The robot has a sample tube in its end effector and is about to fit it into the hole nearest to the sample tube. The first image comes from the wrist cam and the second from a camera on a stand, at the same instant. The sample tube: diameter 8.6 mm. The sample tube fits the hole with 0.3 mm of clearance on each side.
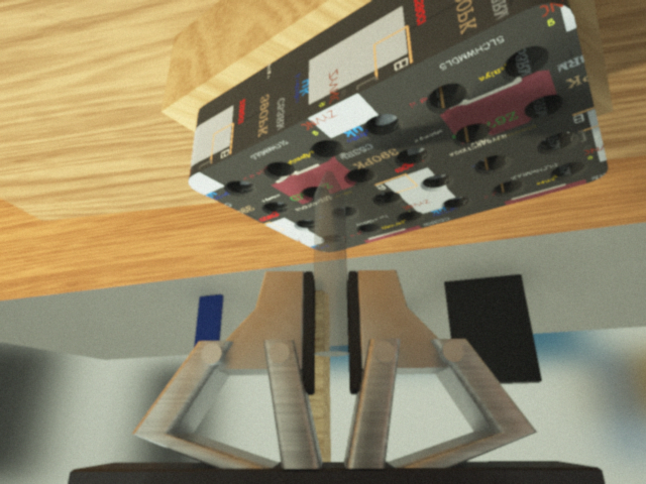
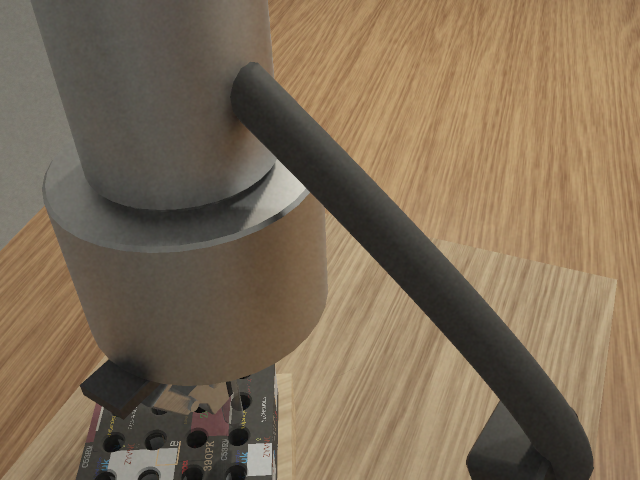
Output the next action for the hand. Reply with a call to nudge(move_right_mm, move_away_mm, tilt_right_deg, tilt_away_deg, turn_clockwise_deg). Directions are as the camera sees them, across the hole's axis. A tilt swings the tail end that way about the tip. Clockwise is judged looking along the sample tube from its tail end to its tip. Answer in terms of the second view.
nudge(0.2, 0.2, 0, 0, 0)
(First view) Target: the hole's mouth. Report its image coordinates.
(327, 151)
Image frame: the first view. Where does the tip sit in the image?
(329, 172)
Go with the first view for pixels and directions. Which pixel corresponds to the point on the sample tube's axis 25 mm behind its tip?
(330, 253)
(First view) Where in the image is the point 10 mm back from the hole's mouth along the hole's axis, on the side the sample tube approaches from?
(328, 180)
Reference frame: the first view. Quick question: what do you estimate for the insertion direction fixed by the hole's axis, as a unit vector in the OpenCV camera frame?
[-0.01, -0.92, 0.39]
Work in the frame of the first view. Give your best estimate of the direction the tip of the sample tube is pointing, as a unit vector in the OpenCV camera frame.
[-0.01, -0.92, 0.39]
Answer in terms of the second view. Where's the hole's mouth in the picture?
(238, 435)
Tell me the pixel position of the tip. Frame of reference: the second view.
(235, 426)
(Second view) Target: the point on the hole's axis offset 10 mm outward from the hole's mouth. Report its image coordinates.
(235, 422)
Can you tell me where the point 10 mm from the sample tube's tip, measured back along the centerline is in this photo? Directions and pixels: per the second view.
(232, 412)
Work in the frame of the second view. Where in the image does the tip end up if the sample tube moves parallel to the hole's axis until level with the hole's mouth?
(237, 436)
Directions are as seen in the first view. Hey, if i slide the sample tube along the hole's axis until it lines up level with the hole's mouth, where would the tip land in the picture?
(328, 151)
